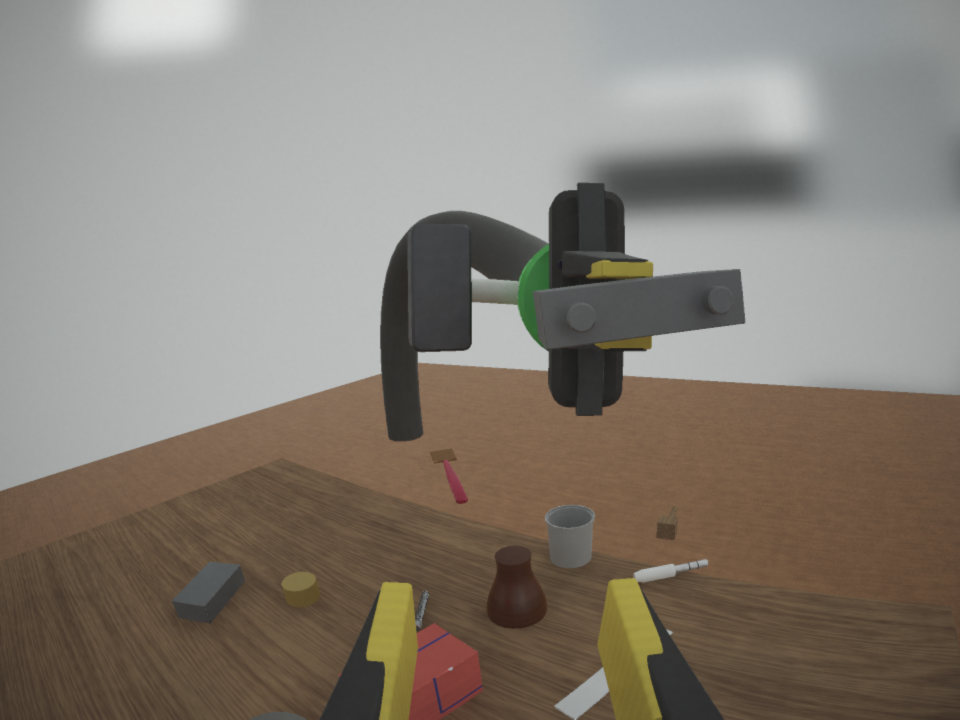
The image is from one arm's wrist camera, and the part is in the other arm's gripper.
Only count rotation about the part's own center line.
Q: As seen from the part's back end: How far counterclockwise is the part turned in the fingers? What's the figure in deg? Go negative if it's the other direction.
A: -8
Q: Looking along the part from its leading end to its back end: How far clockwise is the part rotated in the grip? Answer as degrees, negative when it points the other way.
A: -8
